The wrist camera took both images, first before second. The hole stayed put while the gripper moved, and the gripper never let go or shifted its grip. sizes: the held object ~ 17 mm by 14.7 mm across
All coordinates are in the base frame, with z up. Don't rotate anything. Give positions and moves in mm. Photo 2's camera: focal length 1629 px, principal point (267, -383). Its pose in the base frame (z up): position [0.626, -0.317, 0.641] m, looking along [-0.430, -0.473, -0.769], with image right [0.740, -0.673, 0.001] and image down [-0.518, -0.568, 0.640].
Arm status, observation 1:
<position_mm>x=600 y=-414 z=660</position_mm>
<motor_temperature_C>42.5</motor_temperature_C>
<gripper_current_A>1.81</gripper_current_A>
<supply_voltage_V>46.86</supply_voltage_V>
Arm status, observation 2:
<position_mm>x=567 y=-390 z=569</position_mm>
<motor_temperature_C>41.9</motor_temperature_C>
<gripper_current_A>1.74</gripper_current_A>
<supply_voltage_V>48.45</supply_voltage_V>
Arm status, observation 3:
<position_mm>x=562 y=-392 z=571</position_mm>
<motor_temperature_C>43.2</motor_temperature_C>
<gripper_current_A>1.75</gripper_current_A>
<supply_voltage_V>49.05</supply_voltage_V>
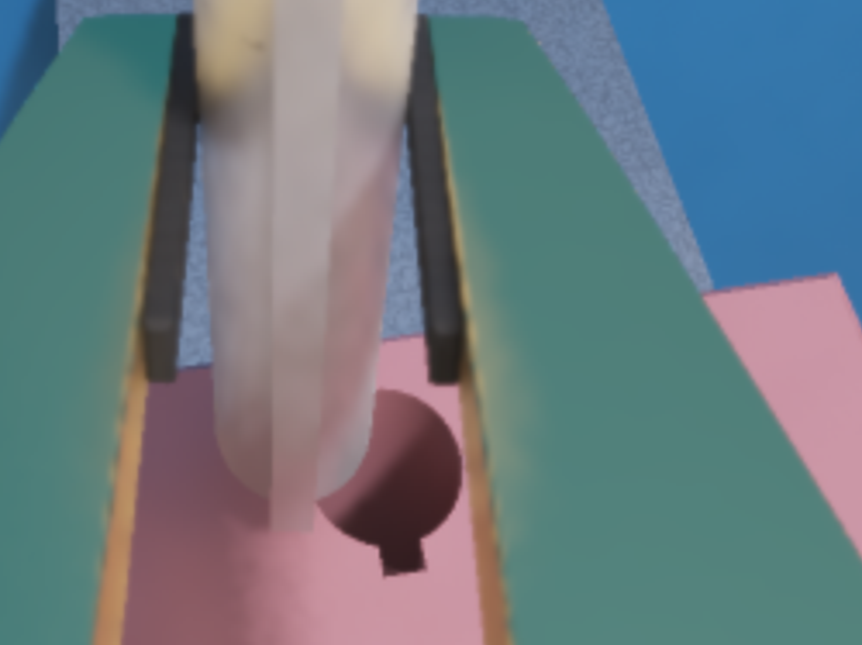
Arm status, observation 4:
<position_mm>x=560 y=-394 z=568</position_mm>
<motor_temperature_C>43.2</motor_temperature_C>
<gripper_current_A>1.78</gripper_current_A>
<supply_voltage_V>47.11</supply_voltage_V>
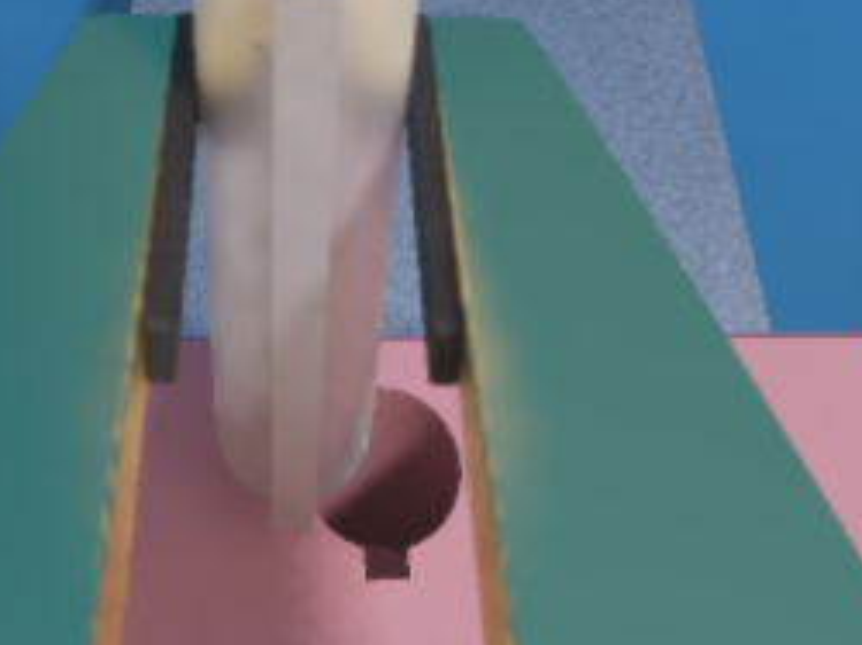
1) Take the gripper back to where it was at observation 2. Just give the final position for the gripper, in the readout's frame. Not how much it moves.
x=567 y=-390 z=569

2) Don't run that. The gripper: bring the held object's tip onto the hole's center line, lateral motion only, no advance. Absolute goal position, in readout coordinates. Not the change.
x=566 y=-400 z=571

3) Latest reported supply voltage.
47.11 V
